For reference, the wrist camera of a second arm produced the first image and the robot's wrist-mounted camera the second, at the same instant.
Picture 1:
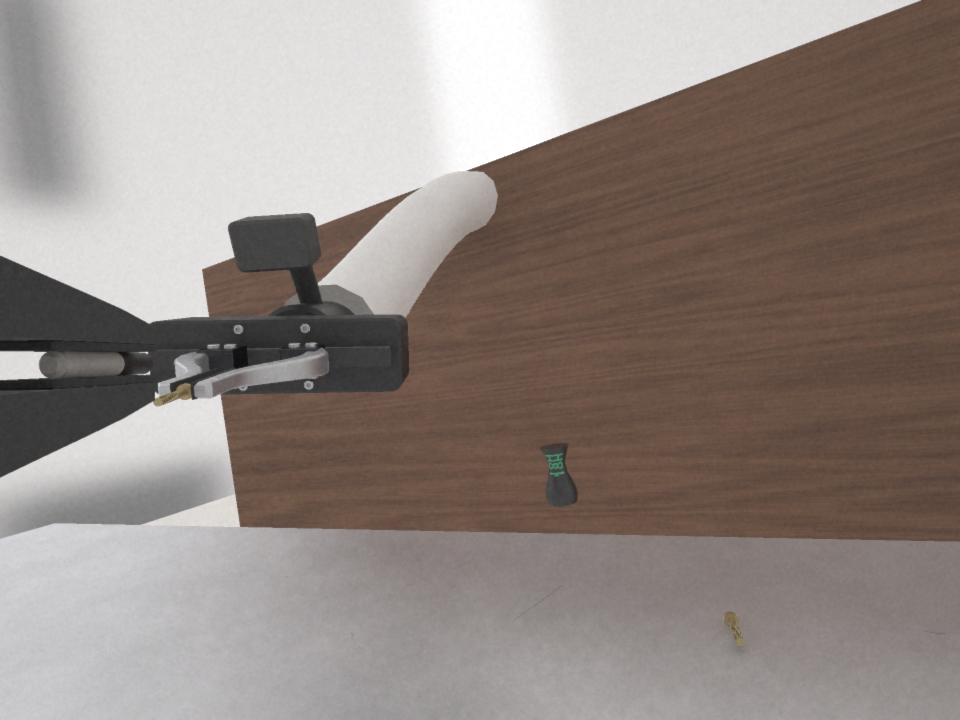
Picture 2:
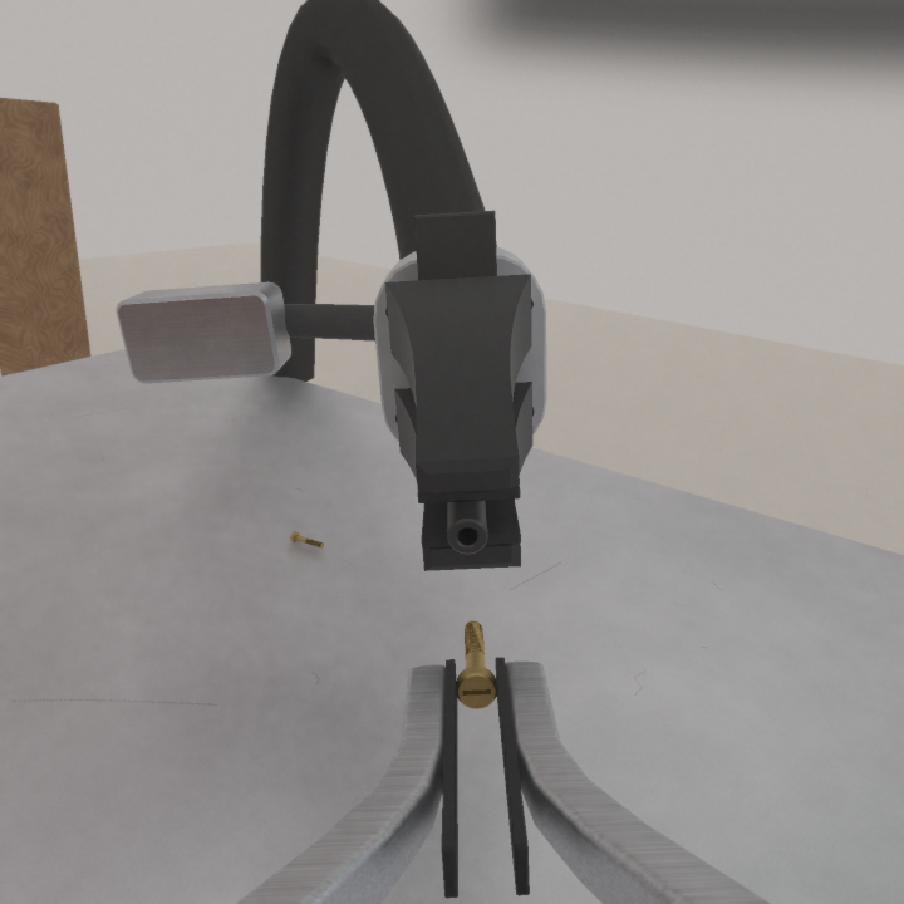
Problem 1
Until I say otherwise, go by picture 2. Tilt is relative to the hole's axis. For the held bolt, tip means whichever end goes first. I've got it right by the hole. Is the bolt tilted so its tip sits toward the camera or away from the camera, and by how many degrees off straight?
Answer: Tip away from the camera, 8.1°

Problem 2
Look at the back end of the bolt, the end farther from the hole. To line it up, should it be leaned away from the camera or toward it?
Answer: Away

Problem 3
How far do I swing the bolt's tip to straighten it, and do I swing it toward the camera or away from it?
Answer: 8.1°, toward the camera

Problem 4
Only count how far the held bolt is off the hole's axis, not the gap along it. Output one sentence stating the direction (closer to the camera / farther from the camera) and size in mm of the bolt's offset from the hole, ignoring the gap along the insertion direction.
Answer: The bolt is 12.7 mm farther from the camera.
